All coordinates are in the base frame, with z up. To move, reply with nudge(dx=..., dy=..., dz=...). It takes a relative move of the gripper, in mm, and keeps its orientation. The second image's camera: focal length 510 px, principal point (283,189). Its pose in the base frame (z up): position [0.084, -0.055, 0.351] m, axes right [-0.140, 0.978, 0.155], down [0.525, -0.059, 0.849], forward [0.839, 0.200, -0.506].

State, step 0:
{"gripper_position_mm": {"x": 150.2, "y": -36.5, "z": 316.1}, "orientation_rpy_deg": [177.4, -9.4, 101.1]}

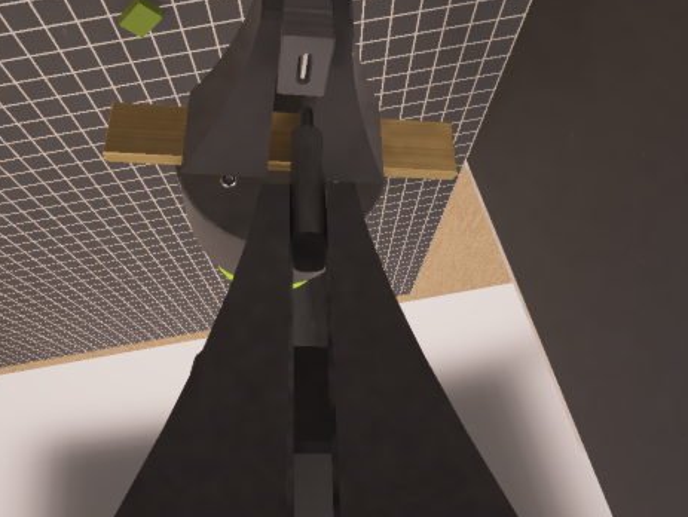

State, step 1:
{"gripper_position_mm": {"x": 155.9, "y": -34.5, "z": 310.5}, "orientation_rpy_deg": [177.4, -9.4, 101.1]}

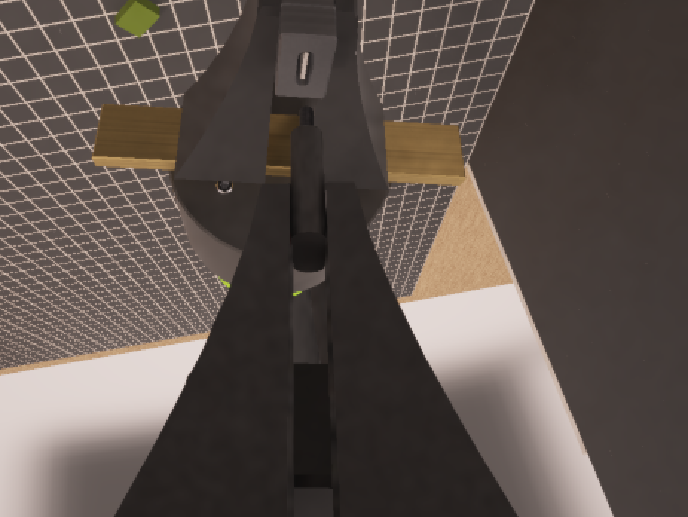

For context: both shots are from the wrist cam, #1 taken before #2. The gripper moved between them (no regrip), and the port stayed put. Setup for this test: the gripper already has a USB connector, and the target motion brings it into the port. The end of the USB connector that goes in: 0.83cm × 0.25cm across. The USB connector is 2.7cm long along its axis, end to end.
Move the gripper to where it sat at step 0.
nudge(dx=-5.7, dy=-2.0, dz=5.6)
